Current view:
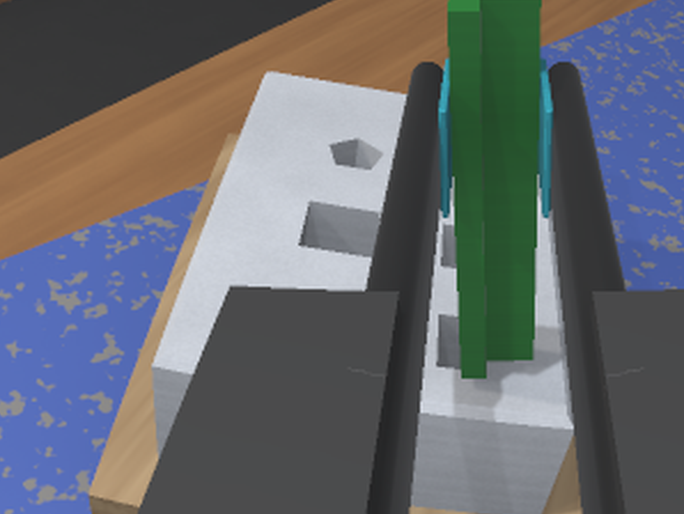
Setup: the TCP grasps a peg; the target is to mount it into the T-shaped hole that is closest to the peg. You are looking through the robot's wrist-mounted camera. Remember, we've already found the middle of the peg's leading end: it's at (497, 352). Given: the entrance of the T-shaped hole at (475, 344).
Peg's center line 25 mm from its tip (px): (496, 244)
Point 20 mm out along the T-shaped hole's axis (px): (496, 261)
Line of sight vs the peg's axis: 44°
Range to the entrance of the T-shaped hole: 17.4 cm
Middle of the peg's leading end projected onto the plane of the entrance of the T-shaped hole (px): (494, 364)
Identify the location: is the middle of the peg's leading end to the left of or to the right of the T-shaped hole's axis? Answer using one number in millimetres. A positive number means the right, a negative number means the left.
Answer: 4
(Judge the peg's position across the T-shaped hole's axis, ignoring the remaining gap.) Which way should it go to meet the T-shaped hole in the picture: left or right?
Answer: Left
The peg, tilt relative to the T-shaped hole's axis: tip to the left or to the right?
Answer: Right
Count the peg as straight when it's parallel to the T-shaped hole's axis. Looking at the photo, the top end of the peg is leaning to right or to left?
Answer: left
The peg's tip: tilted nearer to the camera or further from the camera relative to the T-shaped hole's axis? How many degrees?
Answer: Further, 3°
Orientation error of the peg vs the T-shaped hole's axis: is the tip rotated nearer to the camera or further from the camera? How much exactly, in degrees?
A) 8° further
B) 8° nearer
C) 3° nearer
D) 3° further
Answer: D
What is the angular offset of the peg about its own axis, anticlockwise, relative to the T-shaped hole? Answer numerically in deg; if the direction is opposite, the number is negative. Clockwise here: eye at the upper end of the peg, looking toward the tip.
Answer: -1
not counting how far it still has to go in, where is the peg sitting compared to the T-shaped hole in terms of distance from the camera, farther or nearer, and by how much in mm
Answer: nearer, 4 mm
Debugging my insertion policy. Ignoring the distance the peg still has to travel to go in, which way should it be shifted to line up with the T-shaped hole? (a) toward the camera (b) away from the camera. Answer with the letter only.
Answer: b
